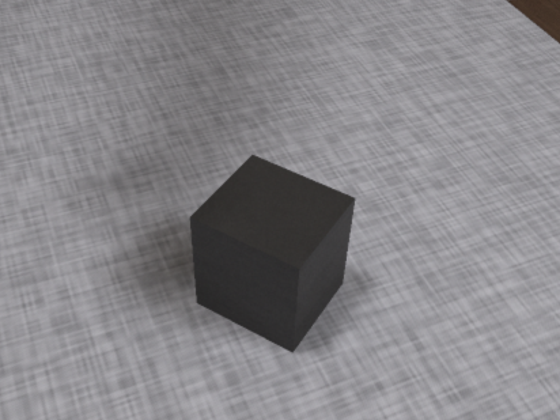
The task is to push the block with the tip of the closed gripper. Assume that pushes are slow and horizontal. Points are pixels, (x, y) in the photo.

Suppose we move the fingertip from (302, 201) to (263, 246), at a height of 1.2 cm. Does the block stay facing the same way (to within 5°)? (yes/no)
no
